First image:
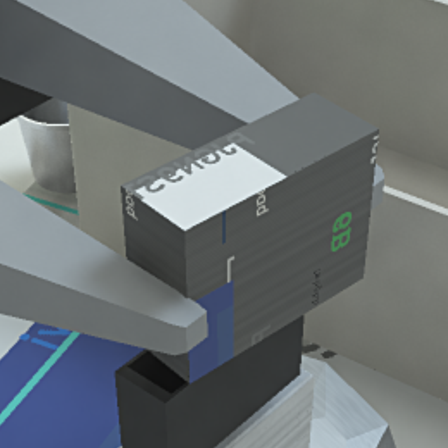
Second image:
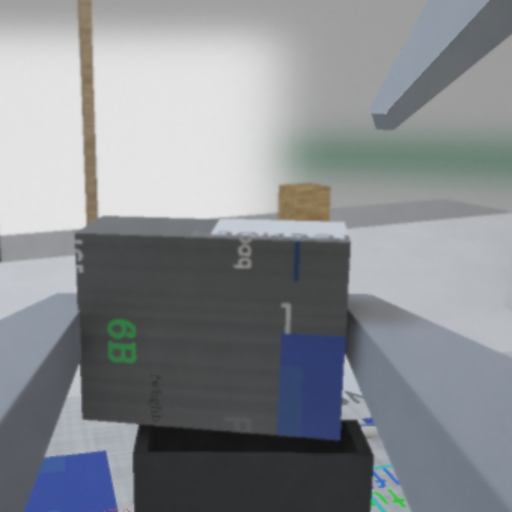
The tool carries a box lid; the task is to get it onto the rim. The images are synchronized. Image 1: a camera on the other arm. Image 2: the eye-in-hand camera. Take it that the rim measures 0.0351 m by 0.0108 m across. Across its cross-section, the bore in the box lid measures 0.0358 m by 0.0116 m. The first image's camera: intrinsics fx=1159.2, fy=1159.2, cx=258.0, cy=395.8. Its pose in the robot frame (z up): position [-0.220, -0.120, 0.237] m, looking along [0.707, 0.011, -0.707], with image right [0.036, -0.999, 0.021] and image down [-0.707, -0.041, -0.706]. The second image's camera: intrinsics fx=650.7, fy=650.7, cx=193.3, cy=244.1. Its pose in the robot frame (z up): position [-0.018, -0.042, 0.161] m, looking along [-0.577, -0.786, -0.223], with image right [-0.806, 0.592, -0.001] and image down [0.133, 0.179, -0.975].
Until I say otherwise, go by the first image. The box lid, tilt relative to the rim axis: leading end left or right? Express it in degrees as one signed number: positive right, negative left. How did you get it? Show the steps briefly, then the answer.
Leading end at (251, 308)
20 mm back along its center line: (253, 207)
If it were straight, that would be at (253, 207)
The difference has a component of 0.5 px left
At about 6.62 px/mm, that's 0.5 / 6.62 = 0.1 mm
Its upper end leans asin(0.1 / 20) = 0° that way
Answer: 0
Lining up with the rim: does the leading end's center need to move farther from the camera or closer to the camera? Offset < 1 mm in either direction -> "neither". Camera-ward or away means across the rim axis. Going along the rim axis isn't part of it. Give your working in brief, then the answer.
The first image: leading end at (251, 308), rim at (213, 330)
The second image: leading end at (213, 408), rim at (250, 435)
Let g be the gap along the axis, d the offset away from the first image's camera, and s the offset to the right in the first image
s ≈ 6.1 mm
In the first image it looks 3.5 mm out along the axis: 0.75 g + 0.67 d - 0.01 s = 3.5
In the second image it looks 3.8 mm out along the axis: 0.87 g - 0.34 d + 0.35 s = 3.8
Solving: g = 2.8 mm, d = 2.2 mm
Answer: Closer
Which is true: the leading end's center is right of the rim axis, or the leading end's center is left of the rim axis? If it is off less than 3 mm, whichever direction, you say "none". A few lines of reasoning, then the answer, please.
Leading end at (251, 308), rim at (213, 330)
Gap along the axis ≈ 2.8 mm
Pushed straight on, it lands at (251, 321)
Its miss has a component of 37.4 px right
Scale that way ≈ 6.09 px/mm
Offset = 37.4 / 6.09 = 6.1 mm
Answer: Right
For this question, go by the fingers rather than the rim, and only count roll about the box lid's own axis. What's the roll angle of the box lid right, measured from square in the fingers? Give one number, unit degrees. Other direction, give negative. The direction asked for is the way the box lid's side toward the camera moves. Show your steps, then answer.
Across its leading end, its midline runs from (160, 361) to (333, 259)
Square in the fingers, that would run from (172, 369) to (322, 253)
So it's rolled about 8° left
Answer: -8
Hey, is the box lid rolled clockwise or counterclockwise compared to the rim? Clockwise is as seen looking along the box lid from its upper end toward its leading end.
Clockwise
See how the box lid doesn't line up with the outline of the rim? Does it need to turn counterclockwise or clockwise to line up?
counterclockwise
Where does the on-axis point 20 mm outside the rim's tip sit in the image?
(213, 231)
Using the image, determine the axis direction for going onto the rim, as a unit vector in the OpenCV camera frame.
[-0.02, 0.71, 0.71]
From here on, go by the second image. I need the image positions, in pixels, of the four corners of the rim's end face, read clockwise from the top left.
(139, 417), (357, 419), (374, 456), (132, 453)
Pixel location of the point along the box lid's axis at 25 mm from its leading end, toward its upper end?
(214, 254)
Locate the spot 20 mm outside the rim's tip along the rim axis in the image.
(253, 311)
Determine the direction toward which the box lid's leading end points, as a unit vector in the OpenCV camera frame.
[0.00, 0.97, 0.23]
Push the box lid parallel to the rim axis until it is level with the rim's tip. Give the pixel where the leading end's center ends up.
(213, 425)
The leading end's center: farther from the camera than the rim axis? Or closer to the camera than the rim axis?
Farther
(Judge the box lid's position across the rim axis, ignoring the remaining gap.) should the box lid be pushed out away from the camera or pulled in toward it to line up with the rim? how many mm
pulled in toward the camera, 3.0 mm
